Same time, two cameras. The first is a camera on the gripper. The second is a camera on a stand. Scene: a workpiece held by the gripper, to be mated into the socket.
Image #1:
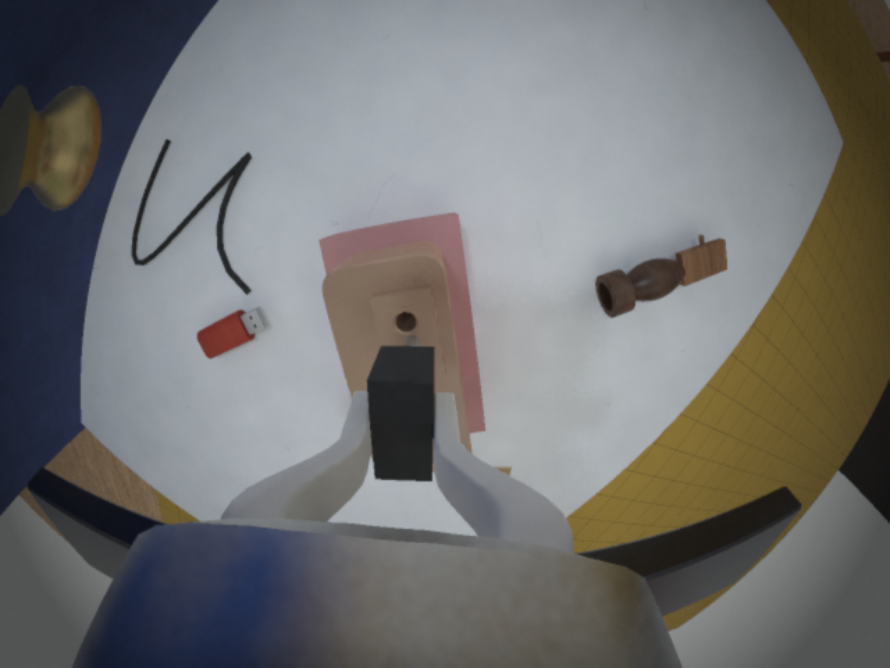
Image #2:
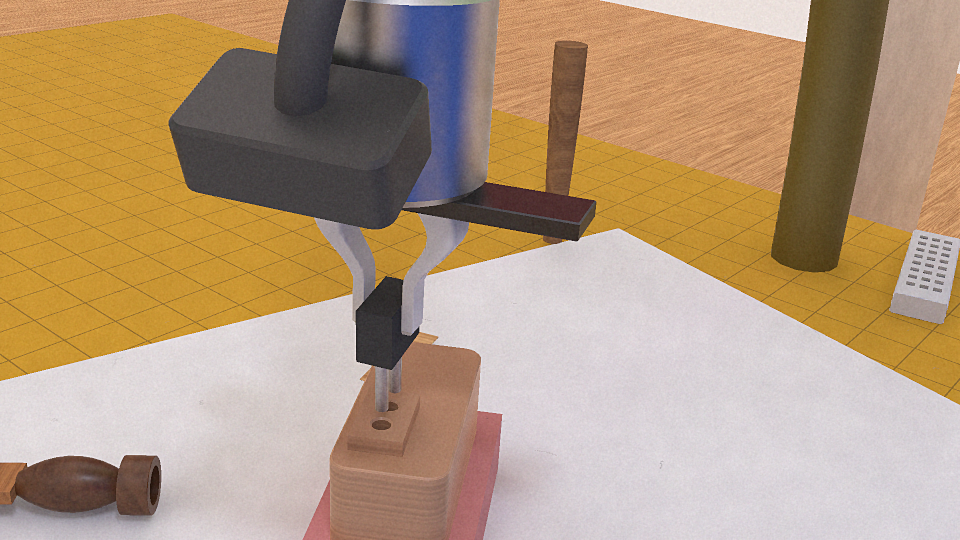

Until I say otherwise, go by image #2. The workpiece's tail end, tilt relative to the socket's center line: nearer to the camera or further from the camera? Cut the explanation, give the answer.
Nearer

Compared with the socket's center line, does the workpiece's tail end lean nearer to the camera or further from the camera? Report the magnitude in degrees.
4° nearer

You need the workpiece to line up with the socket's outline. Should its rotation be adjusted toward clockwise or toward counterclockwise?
It should be adjusted toward counterclockwise.

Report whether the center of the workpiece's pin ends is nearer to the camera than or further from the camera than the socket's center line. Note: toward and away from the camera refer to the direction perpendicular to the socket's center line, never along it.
Further

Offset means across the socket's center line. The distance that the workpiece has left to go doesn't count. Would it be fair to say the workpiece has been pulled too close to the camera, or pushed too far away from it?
pushed

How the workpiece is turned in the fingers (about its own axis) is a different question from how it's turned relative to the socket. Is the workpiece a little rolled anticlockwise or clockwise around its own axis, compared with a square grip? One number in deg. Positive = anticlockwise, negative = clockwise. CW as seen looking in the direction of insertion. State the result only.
0

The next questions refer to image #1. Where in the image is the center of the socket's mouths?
(409, 340)

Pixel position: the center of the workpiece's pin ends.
(412, 360)

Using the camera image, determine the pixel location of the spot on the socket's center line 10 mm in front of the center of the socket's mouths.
(407, 353)

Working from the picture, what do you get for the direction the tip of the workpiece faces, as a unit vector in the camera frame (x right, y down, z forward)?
[-0.03, -0.30, 0.95]

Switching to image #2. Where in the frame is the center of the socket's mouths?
(385, 414)

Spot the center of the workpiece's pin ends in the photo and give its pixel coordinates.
(388, 398)

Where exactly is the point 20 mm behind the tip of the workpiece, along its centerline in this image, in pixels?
(388, 351)

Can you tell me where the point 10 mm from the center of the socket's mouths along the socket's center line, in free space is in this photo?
(385, 389)

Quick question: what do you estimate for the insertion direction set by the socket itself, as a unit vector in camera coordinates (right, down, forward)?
[-0.06, 0.90, 0.43]

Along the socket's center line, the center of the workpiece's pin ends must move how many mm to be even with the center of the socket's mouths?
2.9 mm

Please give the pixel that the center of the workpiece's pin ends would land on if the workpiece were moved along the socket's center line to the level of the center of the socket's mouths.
(388, 405)

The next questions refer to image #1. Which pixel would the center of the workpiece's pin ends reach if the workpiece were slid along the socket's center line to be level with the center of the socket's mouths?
(413, 356)

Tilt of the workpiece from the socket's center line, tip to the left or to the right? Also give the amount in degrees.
1° right
